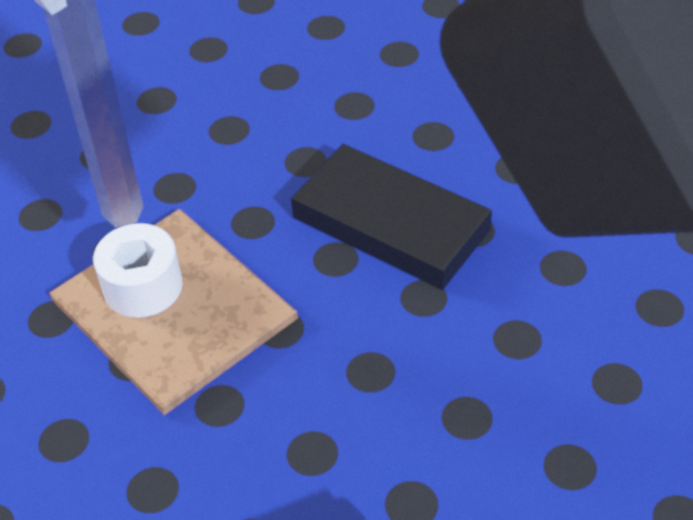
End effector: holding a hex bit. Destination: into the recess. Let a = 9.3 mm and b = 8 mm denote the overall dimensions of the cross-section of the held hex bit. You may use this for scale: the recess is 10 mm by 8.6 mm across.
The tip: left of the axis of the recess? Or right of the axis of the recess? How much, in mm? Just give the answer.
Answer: 0.0 mm

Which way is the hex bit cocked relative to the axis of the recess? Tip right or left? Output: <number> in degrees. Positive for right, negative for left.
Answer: 0

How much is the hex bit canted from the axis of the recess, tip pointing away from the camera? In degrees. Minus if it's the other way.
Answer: 7

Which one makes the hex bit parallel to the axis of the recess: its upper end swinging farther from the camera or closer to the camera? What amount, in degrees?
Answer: farther, 7°

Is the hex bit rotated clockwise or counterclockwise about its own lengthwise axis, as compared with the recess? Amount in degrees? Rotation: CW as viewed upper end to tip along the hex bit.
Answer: counterclockwise, 3°

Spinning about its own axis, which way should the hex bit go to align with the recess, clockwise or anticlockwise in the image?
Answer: It should go clockwise.
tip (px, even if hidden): (123, 212)
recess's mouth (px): (134, 252)
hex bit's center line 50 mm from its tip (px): (82, 57)
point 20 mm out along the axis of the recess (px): (118, 193)
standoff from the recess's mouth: 13.9 mm
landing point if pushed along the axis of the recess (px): (134, 252)
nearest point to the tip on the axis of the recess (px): (123, 212)
